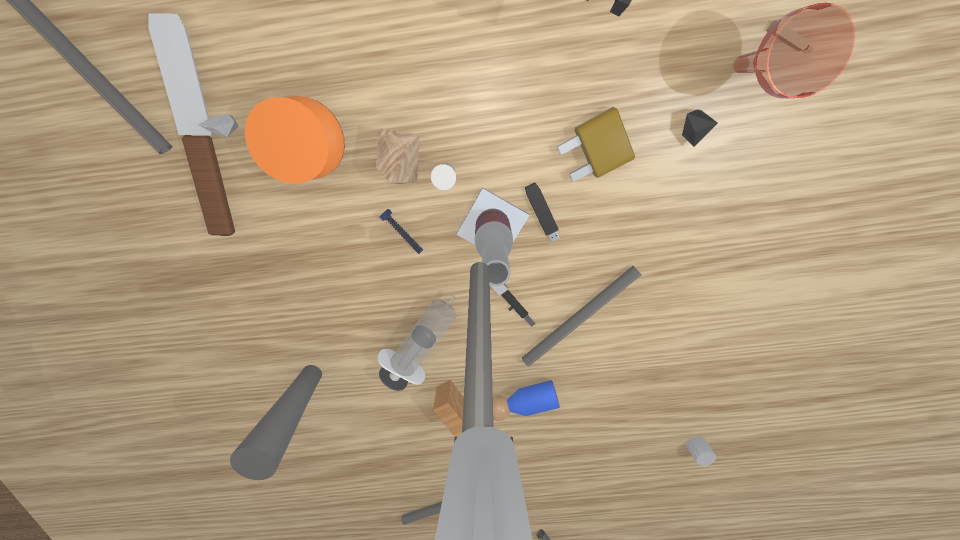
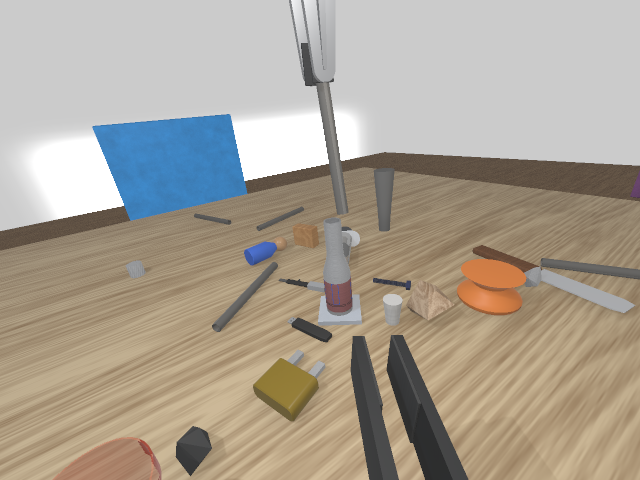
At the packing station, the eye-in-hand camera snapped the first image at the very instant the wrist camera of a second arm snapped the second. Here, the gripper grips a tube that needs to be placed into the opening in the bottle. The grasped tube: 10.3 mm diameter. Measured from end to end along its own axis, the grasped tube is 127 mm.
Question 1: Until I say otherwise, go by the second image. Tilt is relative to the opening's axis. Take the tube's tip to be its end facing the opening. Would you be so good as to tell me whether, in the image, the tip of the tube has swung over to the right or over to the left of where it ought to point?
It has swung 5° over to the right.

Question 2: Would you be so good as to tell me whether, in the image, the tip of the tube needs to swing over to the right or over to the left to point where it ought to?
It needs to swing 5° over to the left.

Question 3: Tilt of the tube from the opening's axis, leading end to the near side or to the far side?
near side

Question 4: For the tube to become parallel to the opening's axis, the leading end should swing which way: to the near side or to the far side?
far side

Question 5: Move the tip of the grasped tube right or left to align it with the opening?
left

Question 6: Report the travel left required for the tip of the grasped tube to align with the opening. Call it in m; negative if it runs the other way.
0.010
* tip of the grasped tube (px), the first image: [479, 270]
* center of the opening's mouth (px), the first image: [496, 273]
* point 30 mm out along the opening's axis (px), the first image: [498, 297]
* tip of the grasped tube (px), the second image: [342, 213]
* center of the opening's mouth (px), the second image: [332, 220]
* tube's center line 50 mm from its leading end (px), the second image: [333, 155]
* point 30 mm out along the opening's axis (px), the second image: [329, 187]
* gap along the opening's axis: 0.006 m
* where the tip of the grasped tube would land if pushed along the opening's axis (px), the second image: [343, 219]
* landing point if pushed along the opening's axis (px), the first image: [479, 266]

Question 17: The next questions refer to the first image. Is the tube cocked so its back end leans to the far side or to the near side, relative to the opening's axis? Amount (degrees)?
far side, 10°

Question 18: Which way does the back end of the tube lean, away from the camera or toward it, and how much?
Away from the camera, 10 degrees.
